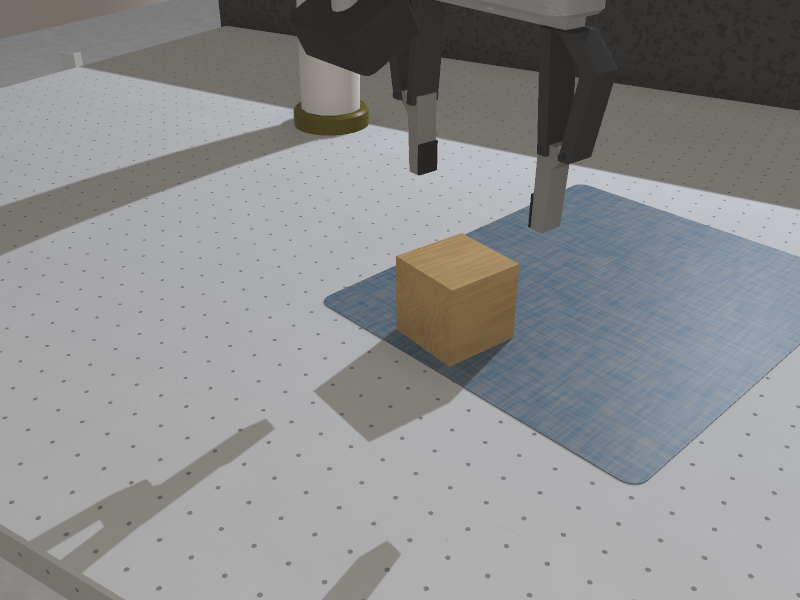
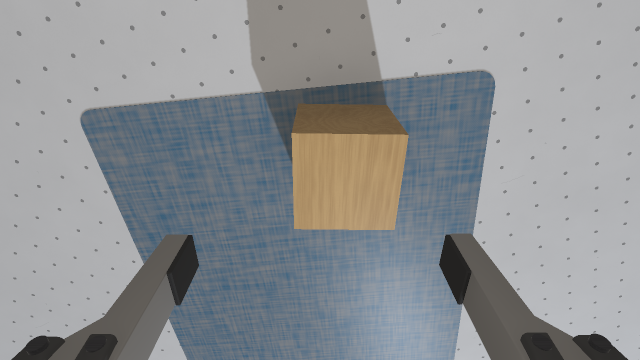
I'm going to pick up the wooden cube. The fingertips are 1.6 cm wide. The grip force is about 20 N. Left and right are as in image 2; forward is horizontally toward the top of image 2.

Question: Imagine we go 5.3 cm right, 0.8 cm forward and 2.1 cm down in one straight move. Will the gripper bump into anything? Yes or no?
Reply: No
